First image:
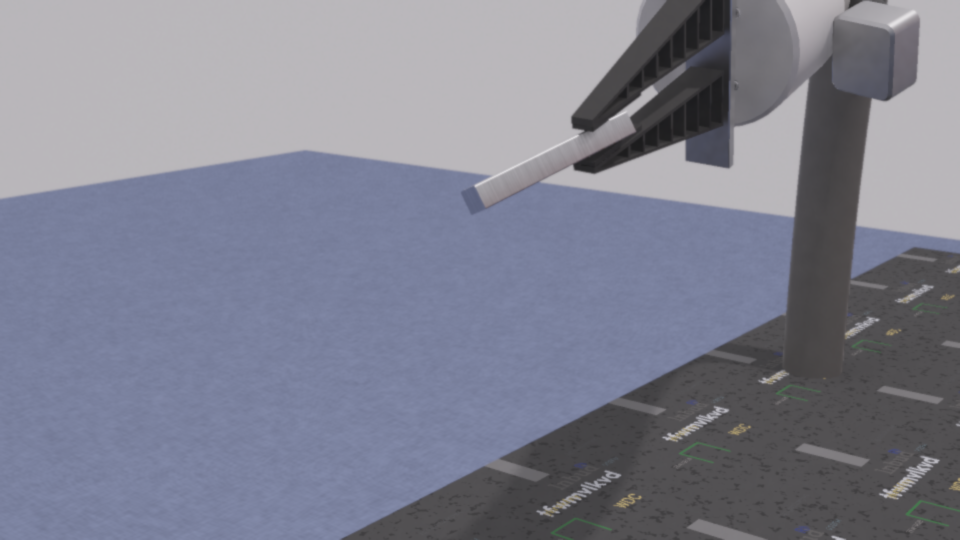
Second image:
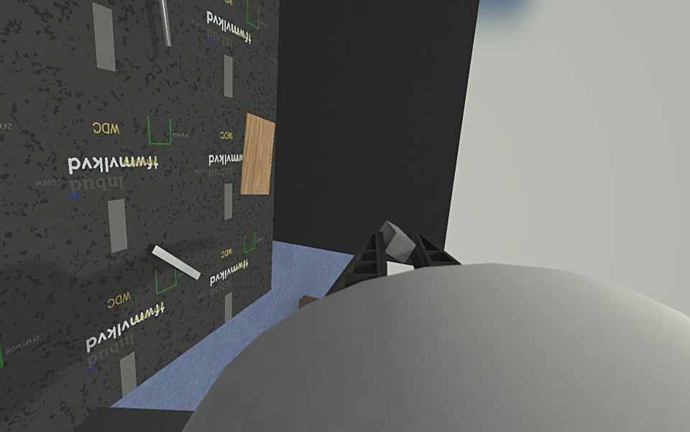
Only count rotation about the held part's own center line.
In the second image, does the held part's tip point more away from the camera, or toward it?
Away
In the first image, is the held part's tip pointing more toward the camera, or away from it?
Toward
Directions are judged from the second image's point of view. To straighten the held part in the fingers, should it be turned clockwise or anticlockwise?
Anticlockwise
